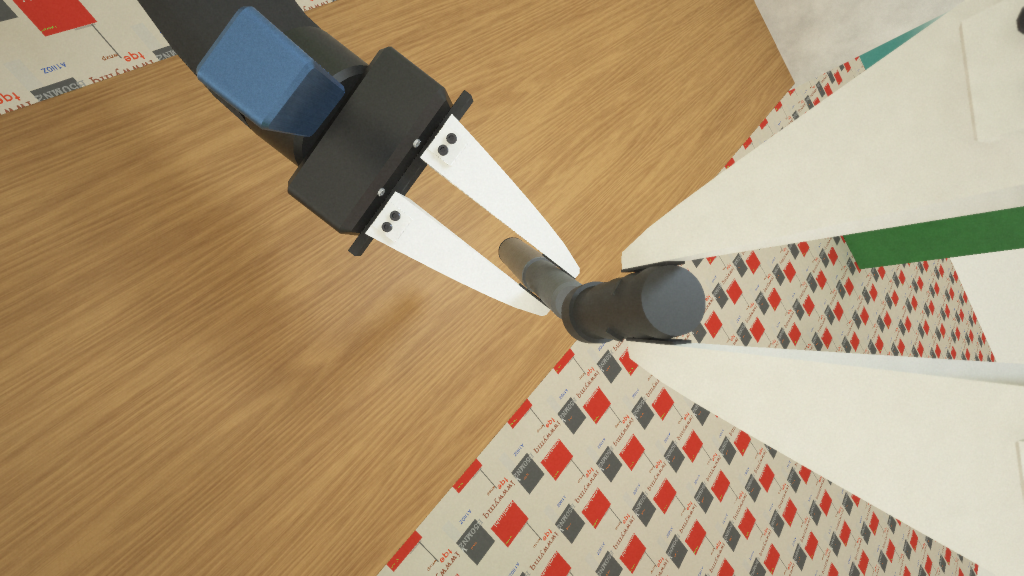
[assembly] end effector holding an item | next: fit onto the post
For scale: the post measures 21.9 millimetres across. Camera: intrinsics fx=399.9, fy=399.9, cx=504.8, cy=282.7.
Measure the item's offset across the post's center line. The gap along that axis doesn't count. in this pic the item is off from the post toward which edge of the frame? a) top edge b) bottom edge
a
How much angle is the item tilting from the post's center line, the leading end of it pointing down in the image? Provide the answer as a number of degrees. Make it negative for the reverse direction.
22
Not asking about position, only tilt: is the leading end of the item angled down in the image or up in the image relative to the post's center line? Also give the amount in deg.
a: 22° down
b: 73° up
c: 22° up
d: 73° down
a
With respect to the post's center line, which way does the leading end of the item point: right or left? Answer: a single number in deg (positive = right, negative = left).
-1
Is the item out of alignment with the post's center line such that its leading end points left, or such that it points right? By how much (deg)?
Left, 1°
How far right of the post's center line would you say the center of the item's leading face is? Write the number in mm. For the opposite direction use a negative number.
-0.4
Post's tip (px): (571, 302)
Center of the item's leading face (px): (589, 313)
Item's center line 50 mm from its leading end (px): (645, 304)
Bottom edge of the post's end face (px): (570, 317)
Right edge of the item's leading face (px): (616, 312)
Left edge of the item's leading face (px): (561, 315)
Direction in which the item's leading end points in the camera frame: [-0.19, 0.14, 0.97]
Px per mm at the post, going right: 1.8
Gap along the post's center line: 25.7 mm
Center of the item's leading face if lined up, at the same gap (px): (589, 317)
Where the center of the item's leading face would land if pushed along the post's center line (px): (570, 298)
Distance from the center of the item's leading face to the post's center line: 2.1 mm
